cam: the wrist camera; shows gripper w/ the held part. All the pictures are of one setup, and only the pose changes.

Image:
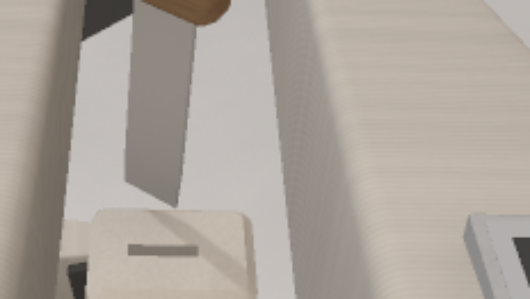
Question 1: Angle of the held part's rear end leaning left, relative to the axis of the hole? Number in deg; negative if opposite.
-1
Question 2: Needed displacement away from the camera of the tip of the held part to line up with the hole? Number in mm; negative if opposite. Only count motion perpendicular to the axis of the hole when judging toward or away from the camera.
-10.3
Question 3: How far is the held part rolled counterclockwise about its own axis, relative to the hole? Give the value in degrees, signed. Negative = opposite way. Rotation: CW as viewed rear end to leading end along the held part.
-32
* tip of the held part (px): x=150, y=193
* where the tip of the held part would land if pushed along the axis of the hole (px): x=150, y=203

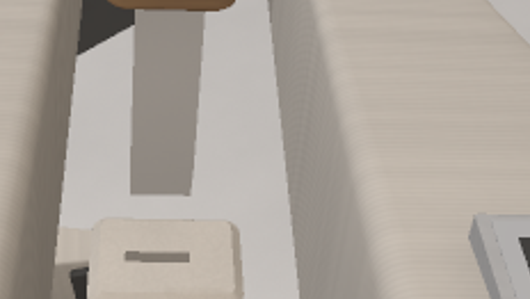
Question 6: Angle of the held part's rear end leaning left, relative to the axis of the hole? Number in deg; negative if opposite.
0
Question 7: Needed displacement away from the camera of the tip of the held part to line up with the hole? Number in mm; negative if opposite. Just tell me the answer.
0.0
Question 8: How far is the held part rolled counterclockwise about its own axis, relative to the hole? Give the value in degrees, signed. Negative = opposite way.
0
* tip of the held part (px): x=160, y=193
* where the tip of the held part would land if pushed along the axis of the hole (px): x=157, y=257

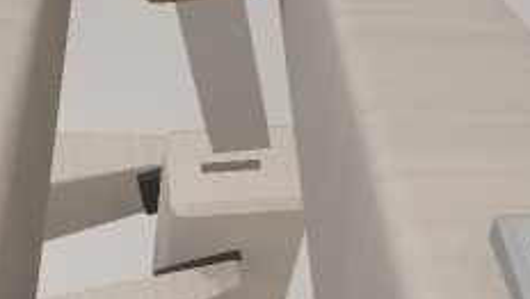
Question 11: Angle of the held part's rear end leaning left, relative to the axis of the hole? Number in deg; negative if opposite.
+13
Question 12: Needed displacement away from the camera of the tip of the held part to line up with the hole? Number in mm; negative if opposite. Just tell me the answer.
+6.1
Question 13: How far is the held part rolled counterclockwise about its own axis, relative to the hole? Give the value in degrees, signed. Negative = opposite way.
-6
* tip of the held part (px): x=241, y=149
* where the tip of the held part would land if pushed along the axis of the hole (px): x=233, y=193

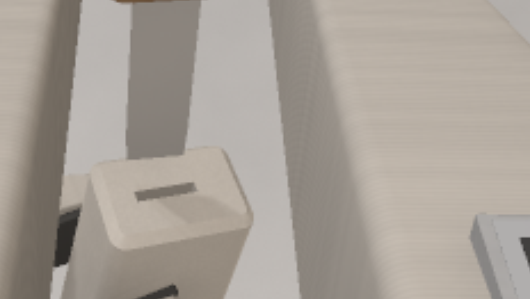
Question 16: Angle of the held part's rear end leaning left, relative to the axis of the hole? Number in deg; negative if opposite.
+7
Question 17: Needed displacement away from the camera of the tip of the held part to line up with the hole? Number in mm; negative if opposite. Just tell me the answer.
-1.8
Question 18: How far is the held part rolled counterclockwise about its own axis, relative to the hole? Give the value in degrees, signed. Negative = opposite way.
-10
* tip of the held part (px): x=155, y=156
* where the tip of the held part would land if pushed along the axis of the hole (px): x=148, y=178

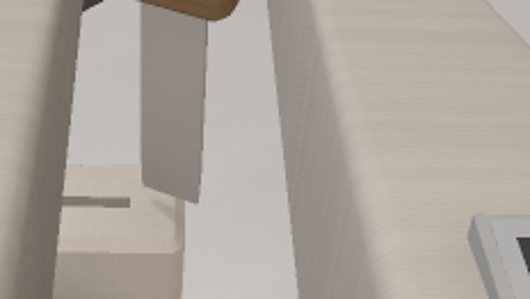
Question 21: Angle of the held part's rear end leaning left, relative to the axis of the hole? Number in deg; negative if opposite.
+1
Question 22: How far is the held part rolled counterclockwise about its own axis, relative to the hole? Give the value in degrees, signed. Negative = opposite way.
-23
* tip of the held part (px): x=170, y=193
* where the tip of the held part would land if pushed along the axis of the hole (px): x=170, y=202
